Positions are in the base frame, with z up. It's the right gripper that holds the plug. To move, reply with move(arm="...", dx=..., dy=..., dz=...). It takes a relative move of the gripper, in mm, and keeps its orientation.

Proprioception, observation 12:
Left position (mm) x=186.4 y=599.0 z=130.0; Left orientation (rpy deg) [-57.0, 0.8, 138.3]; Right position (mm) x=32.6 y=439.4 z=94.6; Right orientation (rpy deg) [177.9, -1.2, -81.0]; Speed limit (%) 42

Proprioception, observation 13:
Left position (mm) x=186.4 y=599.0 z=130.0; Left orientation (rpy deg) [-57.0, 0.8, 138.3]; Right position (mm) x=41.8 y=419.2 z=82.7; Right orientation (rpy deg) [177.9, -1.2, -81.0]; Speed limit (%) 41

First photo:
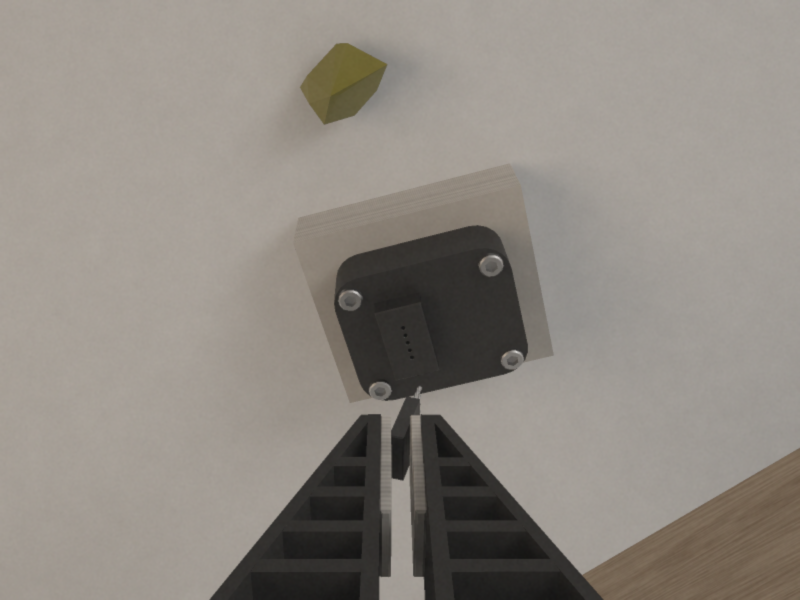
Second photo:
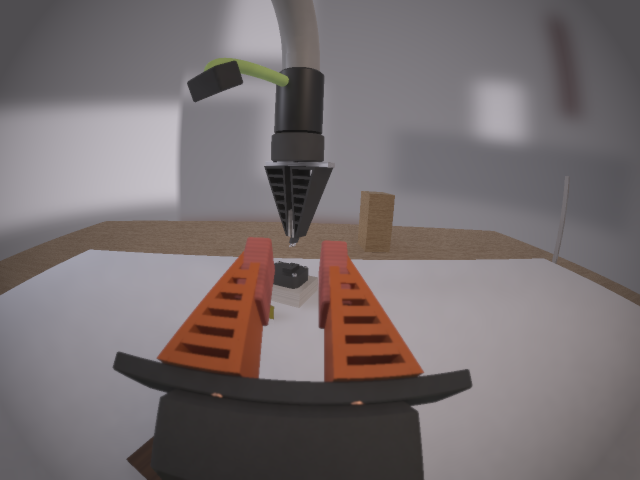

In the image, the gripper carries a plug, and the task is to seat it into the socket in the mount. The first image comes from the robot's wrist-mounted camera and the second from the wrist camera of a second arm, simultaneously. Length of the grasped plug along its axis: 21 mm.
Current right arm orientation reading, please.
[177.9, -1.2, -81.0]
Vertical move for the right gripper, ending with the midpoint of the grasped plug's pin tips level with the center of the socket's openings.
move(arm="right", dx=0.0, dy=0.0, dz=-25.0)
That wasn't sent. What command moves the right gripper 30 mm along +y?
move(arm="right", dx=0.0, dy=30.0, dz=0.0)
